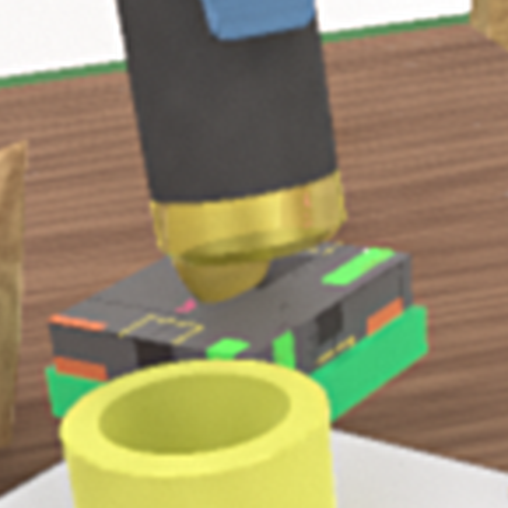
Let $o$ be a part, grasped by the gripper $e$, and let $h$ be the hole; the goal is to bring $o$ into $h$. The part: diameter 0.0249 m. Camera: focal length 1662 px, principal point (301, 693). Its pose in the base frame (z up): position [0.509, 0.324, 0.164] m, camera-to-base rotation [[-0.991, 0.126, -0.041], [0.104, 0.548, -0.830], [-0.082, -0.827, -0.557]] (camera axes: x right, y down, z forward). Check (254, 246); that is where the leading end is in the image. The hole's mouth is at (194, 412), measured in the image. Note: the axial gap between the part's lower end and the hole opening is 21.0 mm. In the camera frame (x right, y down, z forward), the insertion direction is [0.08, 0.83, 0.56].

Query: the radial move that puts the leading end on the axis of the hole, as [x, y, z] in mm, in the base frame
[10.7, 3.5, 0.0]

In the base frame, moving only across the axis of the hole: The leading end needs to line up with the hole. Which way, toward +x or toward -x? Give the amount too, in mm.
10.7 mm +x

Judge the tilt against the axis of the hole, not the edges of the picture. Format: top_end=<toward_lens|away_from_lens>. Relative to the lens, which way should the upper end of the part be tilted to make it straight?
top_end=toward_lens

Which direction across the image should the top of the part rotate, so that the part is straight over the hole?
Right

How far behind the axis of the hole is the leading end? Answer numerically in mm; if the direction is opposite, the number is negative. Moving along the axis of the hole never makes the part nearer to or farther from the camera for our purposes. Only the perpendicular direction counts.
3.7

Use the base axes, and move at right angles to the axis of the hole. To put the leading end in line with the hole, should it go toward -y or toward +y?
+y

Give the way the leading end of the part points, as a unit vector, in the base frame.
[-0.05, 0.14, -0.99]
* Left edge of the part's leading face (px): (176, 259)
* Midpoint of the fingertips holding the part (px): (230, 28)
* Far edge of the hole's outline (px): (191, 374)
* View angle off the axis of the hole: 66 degrees
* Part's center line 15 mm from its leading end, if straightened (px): (242, 131)
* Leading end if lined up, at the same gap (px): (175, 264)
